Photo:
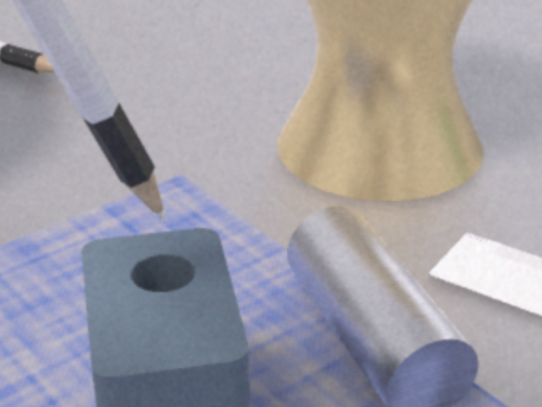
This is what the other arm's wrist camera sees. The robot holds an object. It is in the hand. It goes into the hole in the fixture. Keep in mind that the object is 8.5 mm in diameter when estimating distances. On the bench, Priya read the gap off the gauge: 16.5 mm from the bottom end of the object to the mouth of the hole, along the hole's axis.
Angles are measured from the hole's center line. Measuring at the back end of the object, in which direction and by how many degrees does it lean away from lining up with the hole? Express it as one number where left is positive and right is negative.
+19°
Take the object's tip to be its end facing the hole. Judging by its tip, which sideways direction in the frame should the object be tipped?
Left
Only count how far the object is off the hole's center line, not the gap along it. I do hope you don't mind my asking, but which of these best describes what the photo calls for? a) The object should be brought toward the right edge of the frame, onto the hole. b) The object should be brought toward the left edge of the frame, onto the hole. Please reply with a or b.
b
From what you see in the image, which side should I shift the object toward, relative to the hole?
The left
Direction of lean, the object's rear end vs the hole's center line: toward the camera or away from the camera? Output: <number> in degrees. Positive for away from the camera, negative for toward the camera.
-10
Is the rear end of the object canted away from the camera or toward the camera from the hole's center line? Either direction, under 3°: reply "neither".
Toward
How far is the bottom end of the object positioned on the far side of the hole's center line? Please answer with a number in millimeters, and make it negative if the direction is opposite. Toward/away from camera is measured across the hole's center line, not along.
-3
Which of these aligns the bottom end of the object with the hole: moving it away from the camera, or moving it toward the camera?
Away
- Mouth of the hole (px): (163, 272)
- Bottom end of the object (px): (164, 221)
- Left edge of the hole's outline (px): (131, 274)
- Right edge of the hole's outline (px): (195, 269)
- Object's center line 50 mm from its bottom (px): (70, 56)
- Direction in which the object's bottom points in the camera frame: [0.30, 0.66, 0.69]
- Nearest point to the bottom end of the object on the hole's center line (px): (159, 215)
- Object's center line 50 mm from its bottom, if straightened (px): (150, 20)
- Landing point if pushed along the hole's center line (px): (169, 278)
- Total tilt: 22°
